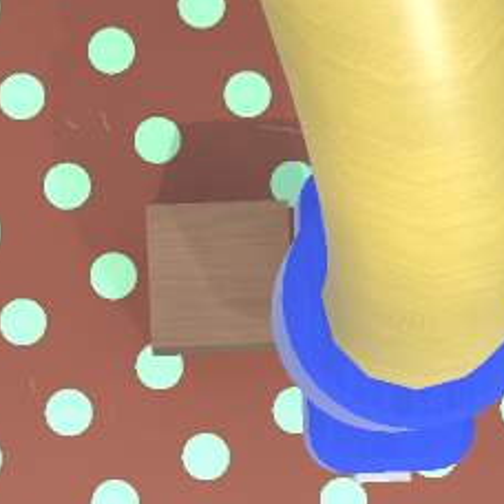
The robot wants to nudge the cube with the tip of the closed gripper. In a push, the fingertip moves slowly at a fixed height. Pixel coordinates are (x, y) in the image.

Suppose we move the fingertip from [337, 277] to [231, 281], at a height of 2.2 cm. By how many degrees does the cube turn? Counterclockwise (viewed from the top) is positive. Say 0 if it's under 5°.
0
